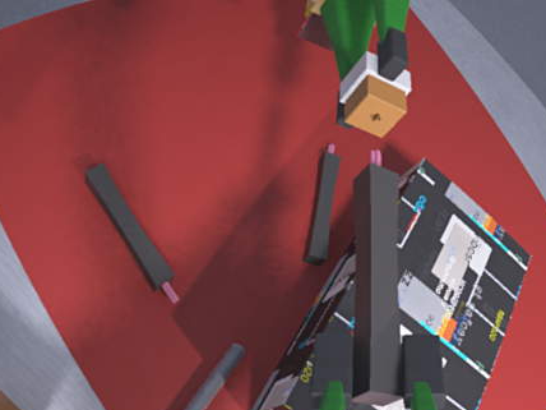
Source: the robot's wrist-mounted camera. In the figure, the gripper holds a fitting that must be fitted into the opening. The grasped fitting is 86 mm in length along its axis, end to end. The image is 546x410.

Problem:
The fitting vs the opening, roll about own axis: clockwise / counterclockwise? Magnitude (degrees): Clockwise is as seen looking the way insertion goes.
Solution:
Unclear from this view: probably between 7° clockwise and 35° counterclockwise. A closer look or another angle would help.
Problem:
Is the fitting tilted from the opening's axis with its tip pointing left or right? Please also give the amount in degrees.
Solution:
0°
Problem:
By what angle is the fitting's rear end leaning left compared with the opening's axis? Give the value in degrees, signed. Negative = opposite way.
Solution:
0
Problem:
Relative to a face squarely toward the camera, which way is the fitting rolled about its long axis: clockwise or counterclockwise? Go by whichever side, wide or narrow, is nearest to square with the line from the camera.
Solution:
clockwise
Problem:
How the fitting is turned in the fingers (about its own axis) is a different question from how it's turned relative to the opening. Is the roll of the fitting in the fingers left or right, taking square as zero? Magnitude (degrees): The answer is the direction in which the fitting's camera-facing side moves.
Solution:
Unclear from this view: probably between 5° left and 37° right. A closer look or another angle would help.
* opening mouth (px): (375, 117)
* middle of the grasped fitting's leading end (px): (375, 153)
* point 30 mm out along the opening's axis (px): (375, 179)
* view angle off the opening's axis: 43°
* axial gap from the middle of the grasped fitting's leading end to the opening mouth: 18 mm
